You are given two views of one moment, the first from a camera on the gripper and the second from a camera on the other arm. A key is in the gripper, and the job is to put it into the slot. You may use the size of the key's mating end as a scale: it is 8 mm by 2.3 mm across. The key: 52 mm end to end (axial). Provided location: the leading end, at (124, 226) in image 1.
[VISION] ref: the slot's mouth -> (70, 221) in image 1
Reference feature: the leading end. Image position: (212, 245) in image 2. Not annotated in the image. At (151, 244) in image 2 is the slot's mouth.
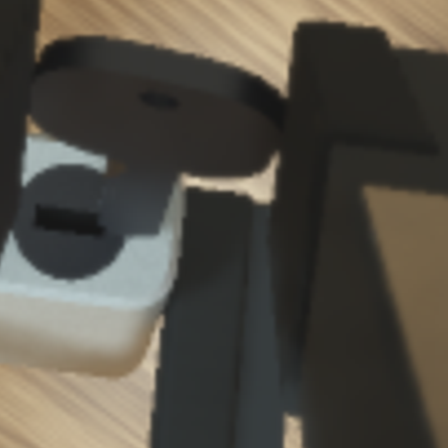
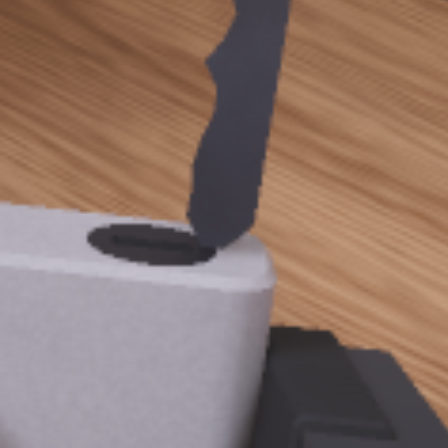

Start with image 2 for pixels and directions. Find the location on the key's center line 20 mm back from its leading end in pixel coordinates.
(242, 58)

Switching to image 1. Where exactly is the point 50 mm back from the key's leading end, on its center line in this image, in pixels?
(165, 74)

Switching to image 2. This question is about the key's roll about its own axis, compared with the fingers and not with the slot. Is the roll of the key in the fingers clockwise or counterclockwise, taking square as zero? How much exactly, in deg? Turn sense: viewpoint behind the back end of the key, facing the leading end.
Clockwise, 5°

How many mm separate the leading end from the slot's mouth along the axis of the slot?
0.6 mm

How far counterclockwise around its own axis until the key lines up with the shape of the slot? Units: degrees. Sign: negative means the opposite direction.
+5

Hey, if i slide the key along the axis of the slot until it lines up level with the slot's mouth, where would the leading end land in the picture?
(211, 250)

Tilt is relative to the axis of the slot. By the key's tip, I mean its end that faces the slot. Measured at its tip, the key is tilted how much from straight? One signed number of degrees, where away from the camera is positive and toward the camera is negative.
-6°

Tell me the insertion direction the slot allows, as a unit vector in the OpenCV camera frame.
[-0.09, 0.94, 0.32]

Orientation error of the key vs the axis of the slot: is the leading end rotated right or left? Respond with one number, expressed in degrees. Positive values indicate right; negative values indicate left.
-1

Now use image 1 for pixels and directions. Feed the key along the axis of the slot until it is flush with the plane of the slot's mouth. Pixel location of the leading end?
(124, 227)

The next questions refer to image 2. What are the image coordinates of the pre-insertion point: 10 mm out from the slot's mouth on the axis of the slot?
(162, 153)
